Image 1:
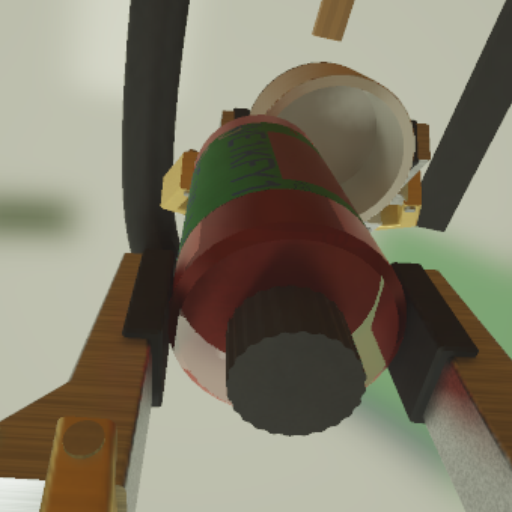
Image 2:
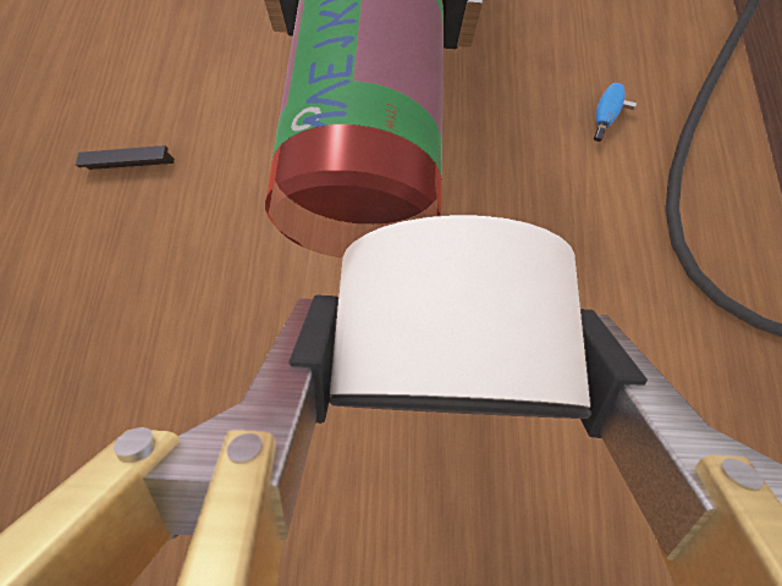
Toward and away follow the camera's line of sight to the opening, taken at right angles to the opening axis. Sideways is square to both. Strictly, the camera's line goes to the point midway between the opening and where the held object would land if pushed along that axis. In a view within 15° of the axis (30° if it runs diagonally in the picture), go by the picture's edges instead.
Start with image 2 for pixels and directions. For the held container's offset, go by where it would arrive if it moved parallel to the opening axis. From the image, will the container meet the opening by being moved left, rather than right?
No
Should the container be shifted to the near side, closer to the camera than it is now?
No
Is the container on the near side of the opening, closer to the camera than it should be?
Yes
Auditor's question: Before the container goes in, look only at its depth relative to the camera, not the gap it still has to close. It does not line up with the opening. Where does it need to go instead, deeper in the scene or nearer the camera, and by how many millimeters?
Deeper in the scene, 6.6 mm
